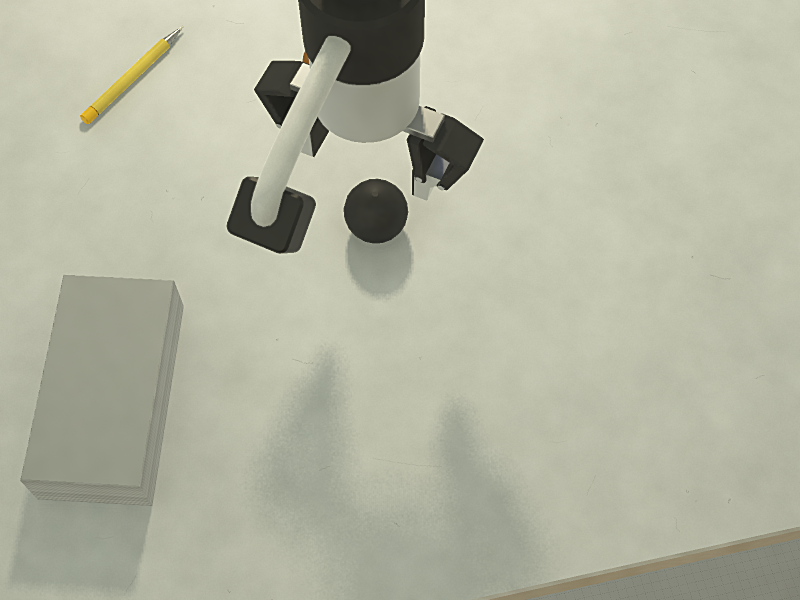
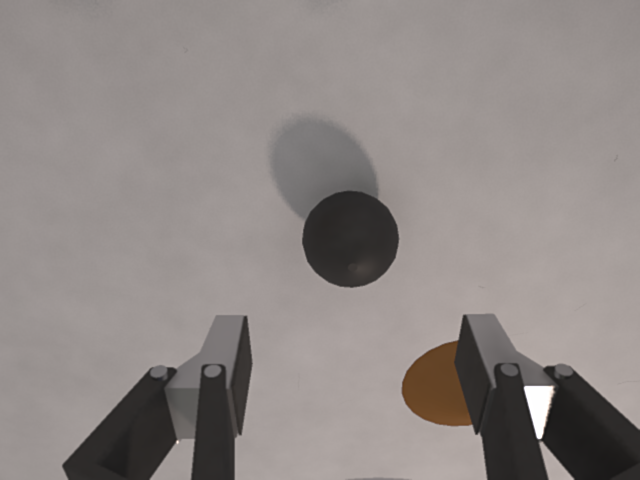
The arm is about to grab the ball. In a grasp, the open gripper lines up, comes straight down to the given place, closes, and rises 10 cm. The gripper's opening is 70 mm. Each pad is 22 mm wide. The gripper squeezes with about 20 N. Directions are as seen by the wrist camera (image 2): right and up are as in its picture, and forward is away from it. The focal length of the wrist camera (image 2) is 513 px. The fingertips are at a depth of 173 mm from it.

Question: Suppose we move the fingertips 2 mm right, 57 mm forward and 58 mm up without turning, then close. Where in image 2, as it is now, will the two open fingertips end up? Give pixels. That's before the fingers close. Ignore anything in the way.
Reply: (271, 185) and (427, 184)

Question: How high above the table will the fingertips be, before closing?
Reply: 24 mm

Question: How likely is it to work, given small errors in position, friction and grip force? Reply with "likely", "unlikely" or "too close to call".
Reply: unlikely

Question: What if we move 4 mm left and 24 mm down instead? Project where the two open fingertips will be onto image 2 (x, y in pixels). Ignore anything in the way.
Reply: (239, 410) and (447, 409)

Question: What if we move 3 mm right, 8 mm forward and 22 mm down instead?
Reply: (262, 397) and (461, 396)

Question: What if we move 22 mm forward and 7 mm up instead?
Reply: (258, 309) and (442, 308)

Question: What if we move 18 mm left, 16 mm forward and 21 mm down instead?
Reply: (208, 388) and (398, 387)

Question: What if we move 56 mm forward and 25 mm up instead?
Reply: (267, 259) and (424, 258)

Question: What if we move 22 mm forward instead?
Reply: (258, 328) and (442, 327)

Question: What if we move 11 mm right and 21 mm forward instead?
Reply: (285, 329) and (471, 328)

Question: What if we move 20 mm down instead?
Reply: (250, 399) and (458, 398)
